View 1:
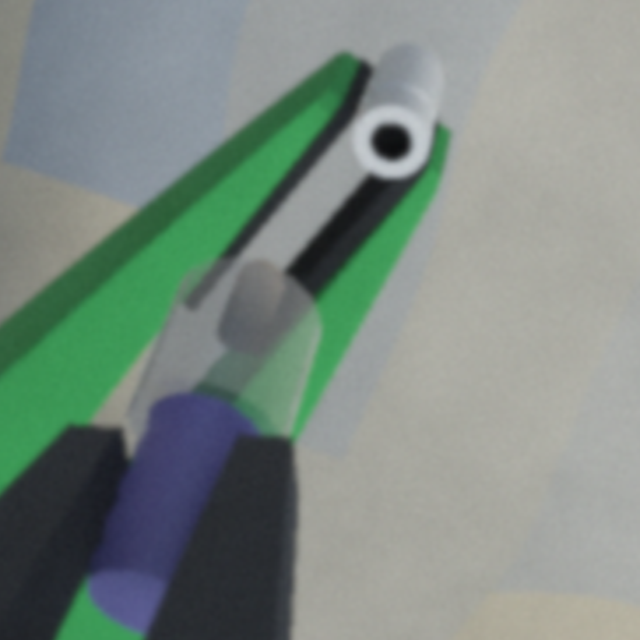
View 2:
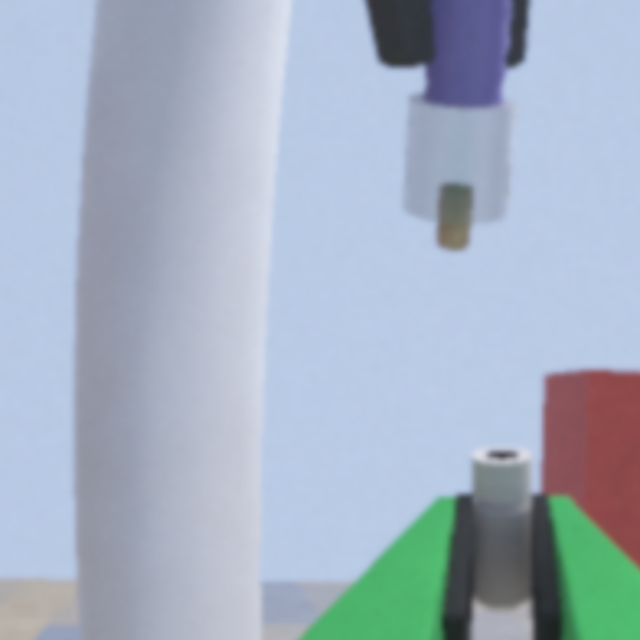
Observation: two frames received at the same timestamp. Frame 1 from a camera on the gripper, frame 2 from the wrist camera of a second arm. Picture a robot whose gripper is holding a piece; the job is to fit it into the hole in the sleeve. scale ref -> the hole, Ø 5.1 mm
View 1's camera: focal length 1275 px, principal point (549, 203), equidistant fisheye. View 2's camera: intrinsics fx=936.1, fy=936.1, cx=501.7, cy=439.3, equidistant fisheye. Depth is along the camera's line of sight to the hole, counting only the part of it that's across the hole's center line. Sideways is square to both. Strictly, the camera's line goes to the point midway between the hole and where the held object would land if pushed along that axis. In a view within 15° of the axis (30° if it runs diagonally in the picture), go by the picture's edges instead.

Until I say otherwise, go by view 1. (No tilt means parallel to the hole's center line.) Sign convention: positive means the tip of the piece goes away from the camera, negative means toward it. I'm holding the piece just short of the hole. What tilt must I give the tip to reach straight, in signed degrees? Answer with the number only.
15
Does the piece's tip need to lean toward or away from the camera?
It needs to lean away from the camera.
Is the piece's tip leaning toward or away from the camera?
It's leaning toward the camera.
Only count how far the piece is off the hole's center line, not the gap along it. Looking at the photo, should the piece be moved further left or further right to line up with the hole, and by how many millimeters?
Further right, 8.4 mm
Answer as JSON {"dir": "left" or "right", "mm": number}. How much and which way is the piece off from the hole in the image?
{"dir": "left", "mm": 8.4}
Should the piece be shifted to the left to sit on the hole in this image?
No
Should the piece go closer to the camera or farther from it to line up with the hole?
Closer
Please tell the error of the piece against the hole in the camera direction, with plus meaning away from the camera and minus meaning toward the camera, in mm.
+3.9 mm
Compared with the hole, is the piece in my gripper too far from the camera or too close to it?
It's too far from the camera.
